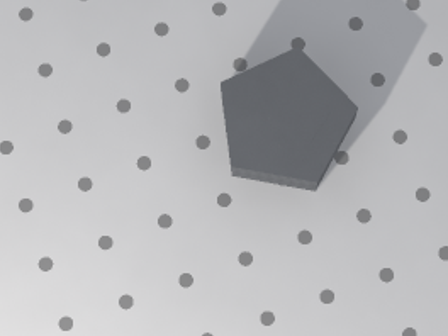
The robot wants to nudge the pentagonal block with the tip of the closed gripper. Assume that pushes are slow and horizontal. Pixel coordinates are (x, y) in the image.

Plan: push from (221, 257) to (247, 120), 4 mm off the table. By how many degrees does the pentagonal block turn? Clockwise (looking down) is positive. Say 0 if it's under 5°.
24
